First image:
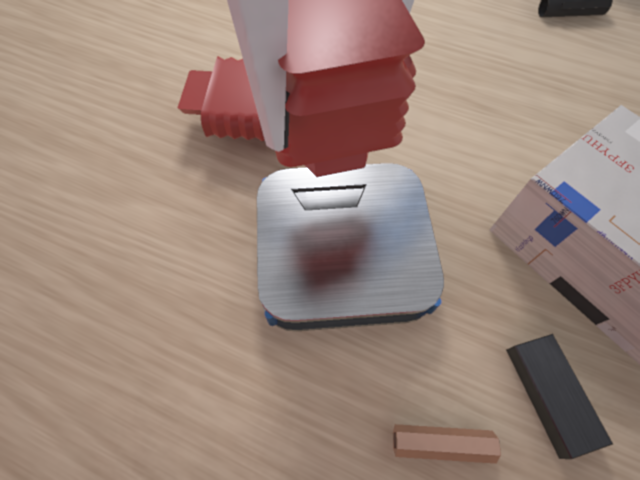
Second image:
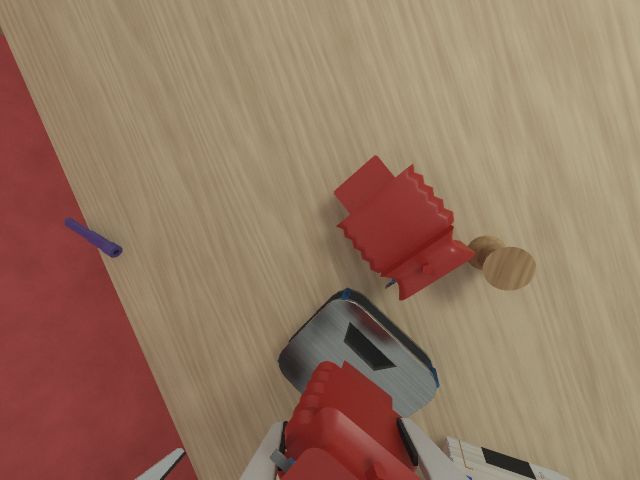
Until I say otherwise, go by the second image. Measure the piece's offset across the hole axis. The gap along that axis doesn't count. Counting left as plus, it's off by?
-2.5 mm
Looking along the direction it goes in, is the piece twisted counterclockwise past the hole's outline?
Yes.
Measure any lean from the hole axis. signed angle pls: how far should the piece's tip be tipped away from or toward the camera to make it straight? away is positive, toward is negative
-4°
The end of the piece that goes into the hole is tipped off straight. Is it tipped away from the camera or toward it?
away
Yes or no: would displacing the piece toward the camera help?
Yes
